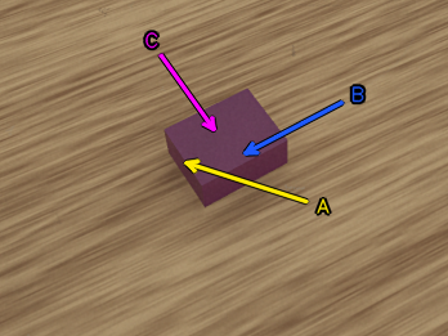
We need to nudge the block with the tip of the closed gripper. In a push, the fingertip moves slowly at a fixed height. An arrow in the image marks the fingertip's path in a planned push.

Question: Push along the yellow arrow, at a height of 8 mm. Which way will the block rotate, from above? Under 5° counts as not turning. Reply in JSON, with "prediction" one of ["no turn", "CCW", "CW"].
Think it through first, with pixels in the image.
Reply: The push goes from [306, 201] to [186, 162].
In the image, it goes mostly left.
The center of mass is at [226, 146].
The push's line passes below the center of mass.
Pushing left, below the center of mass, turns it clockwise.
Answer: {"prediction": "CW"}
